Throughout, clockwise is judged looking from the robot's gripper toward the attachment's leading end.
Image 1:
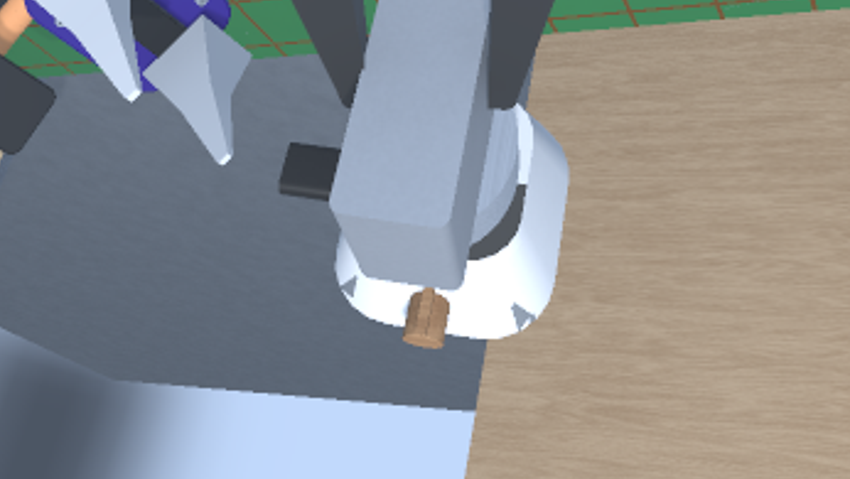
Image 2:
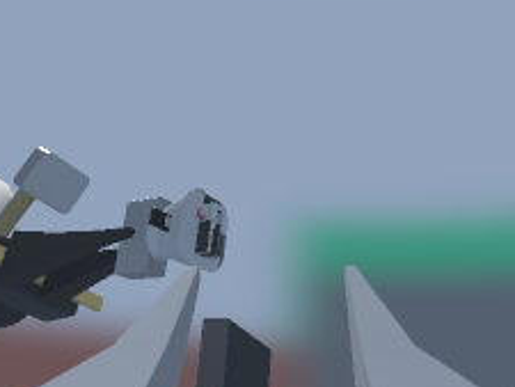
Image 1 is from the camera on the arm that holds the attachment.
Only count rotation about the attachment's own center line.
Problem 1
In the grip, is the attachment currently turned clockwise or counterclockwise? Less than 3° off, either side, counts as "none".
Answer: clockwise

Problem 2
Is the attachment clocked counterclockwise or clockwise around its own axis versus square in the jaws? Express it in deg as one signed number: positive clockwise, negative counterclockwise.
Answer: 10
